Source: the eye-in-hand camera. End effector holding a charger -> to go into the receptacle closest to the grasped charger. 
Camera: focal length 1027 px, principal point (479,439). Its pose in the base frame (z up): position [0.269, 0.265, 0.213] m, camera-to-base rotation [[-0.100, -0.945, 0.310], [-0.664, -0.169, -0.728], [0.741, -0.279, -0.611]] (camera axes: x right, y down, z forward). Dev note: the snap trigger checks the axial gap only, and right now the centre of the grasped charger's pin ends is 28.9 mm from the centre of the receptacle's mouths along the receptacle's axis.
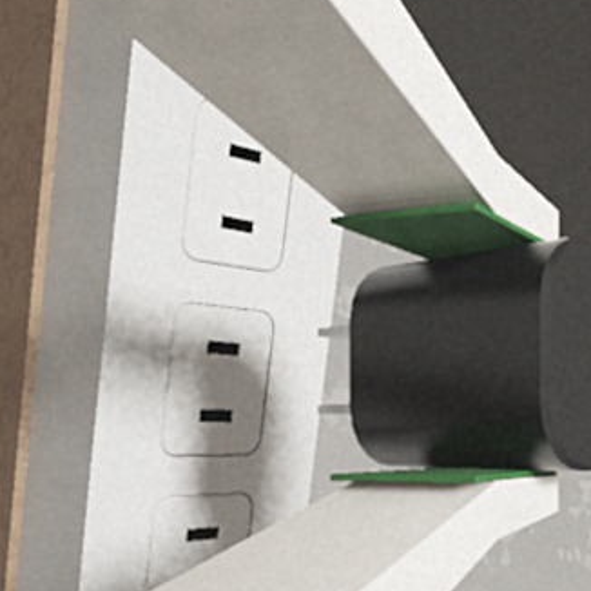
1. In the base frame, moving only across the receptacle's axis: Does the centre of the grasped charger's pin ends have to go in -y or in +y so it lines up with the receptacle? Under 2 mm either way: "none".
none
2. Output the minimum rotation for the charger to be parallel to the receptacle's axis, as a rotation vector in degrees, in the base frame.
[3, -10, 1]
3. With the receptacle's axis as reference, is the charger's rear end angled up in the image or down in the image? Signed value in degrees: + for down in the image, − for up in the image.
-10
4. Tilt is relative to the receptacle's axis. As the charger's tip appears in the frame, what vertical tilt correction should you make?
Tip tilted up
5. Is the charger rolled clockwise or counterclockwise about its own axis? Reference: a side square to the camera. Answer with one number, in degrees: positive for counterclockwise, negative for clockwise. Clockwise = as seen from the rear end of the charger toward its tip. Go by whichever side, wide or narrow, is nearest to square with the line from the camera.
-6
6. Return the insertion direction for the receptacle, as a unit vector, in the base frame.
[0.45, 0.08, -0.89]
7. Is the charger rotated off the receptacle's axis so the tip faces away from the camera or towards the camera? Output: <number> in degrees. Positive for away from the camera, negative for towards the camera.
+3
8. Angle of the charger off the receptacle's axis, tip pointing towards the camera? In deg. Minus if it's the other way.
-3
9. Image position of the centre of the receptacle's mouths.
(219,382)
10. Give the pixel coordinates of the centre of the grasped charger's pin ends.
(330,372)
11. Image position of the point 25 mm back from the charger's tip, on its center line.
(439,364)
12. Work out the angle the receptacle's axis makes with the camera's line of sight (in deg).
37
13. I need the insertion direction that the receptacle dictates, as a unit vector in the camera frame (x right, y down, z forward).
[-0.76, -0.19, 0.62]
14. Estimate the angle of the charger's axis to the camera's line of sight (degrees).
41
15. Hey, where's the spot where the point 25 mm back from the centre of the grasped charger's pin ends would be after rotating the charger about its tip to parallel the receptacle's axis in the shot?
(440,395)
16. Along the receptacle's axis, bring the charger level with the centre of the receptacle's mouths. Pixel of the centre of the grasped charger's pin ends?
(226,349)
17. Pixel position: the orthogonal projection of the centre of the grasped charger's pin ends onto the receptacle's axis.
(323,408)
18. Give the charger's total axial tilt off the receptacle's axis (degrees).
11
